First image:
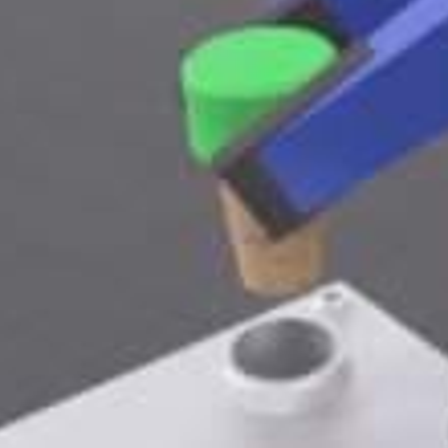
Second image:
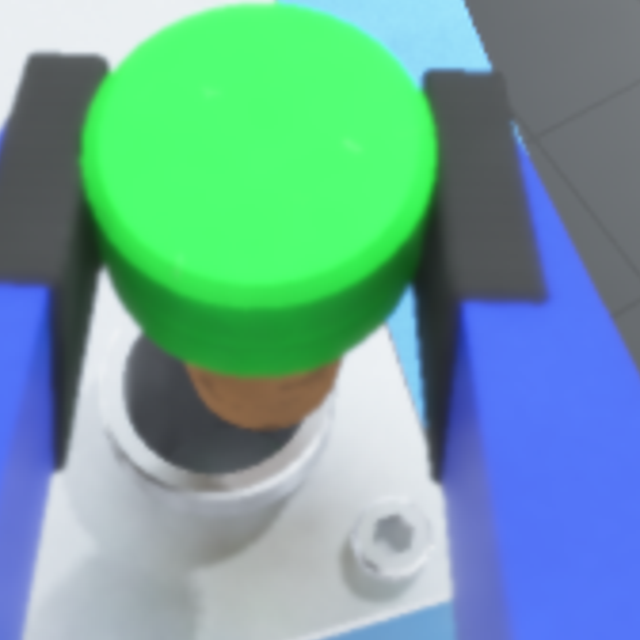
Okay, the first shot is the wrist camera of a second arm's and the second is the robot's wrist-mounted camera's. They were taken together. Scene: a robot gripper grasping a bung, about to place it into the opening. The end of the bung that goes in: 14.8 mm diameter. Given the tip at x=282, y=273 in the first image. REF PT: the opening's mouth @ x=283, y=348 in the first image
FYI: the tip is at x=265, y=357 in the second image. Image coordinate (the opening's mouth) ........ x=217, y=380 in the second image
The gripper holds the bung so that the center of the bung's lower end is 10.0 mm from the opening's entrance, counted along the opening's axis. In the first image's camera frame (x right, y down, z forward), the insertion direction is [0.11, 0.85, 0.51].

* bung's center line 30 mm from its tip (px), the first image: x=261, y=84
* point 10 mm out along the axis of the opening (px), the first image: x=276, y=290
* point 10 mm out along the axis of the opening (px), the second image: x=213, y=332
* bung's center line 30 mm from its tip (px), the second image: x=259, y=170
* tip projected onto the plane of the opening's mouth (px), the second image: x=266, y=404
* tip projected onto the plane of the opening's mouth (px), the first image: x=288, y=330
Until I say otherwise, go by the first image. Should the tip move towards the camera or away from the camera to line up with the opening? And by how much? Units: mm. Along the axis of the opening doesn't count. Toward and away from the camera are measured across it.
towards, 4.4 mm
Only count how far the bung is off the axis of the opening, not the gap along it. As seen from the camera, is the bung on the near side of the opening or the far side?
far
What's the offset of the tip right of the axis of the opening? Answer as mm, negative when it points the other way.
1.0
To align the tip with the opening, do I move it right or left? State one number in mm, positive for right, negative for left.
-1.0
